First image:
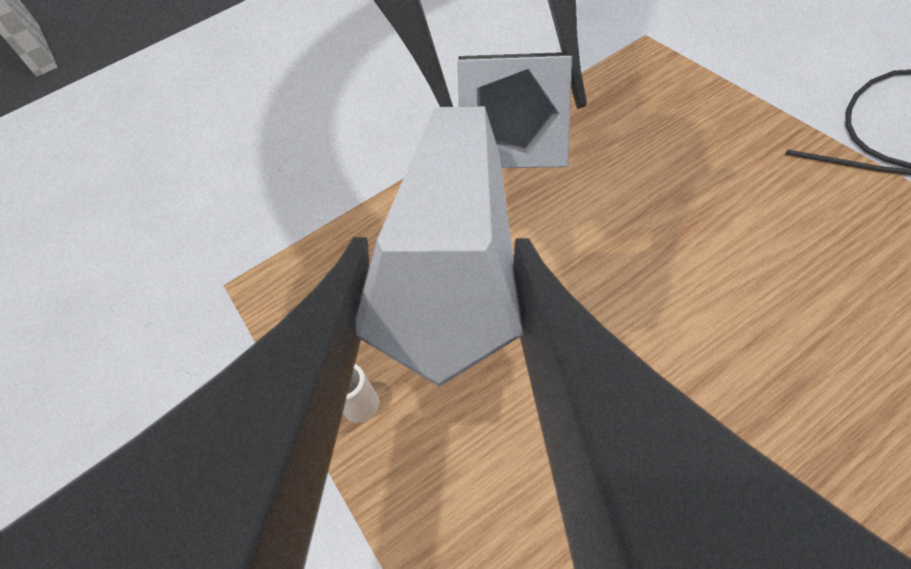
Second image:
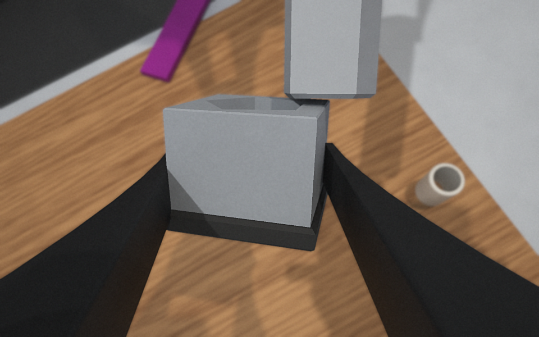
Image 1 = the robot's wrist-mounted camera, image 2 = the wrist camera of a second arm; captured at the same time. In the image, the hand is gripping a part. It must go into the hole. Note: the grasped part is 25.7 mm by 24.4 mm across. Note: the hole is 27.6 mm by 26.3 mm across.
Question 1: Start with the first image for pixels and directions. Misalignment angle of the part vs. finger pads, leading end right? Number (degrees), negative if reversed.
3
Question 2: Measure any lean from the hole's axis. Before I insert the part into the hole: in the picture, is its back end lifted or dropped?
Dropped
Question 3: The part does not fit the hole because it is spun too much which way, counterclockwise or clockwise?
clockwise
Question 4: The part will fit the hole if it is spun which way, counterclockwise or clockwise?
counterclockwise
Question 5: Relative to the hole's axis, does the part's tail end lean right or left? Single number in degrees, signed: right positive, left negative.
2
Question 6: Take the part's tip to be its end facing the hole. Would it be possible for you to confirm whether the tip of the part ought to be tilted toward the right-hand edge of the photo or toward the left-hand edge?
It ought to be tilted toward the right-hand edge.
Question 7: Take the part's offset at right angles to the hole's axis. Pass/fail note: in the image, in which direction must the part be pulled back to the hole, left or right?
Right
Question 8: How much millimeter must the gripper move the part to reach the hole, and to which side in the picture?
17 mm to the right
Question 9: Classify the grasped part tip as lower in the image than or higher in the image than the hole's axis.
Lower
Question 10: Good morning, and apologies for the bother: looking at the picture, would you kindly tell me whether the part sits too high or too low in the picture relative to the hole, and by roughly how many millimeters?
Too low, by 8 mm
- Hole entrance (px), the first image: (513, 114)
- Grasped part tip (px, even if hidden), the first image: (460, 141)
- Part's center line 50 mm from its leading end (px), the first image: (454, 182)
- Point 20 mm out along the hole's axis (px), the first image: (514, 120)
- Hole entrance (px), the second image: (257, 103)
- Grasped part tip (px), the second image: (326, 98)
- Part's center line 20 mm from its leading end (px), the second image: (329, 19)
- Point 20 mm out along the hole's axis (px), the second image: (258, 20)
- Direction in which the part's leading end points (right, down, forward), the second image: [0.00, 0.98, 0.22]
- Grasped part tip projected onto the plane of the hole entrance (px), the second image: (326, 103)
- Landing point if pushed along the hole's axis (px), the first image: (460, 140)
